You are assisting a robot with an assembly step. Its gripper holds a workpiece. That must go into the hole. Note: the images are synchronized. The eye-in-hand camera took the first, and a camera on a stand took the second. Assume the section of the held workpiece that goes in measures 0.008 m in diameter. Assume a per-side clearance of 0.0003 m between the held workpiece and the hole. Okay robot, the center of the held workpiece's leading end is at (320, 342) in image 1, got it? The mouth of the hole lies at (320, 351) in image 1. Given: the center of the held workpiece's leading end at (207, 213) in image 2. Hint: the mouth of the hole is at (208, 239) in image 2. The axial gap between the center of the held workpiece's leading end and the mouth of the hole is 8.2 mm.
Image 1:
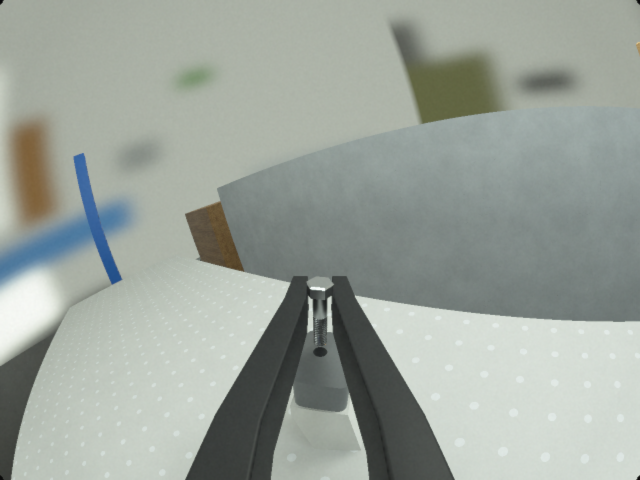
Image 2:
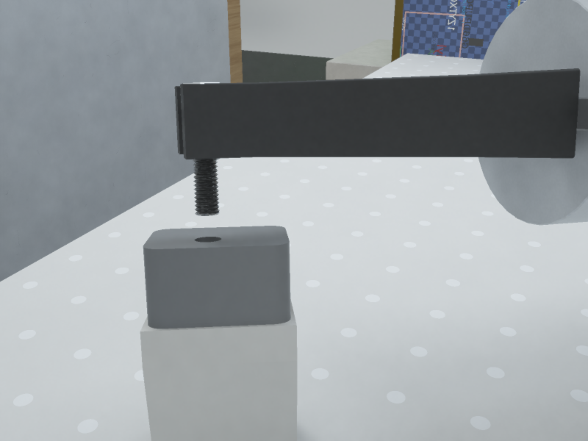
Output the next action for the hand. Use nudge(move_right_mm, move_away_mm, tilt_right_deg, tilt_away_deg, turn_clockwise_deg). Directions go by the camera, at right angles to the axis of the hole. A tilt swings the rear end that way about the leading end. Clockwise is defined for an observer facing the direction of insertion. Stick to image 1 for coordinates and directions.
nudge(0.0, 0.1, 0, 0, 0)

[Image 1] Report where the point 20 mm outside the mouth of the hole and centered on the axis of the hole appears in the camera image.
(320, 326)

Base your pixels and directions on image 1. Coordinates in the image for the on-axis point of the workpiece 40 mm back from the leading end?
(319, 282)

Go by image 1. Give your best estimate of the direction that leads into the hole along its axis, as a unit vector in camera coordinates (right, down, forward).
[0.00, 0.94, 0.33]

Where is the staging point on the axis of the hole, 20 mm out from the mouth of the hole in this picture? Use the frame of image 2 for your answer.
(205, 176)

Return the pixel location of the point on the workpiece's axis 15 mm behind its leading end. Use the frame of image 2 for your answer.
(205, 166)

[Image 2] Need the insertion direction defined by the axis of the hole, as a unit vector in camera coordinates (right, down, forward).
[0.02, 0.98, 0.18]

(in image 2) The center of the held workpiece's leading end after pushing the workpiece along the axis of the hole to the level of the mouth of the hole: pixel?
(208, 239)

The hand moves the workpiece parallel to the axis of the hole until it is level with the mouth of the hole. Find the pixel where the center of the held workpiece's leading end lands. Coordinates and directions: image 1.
(320, 352)
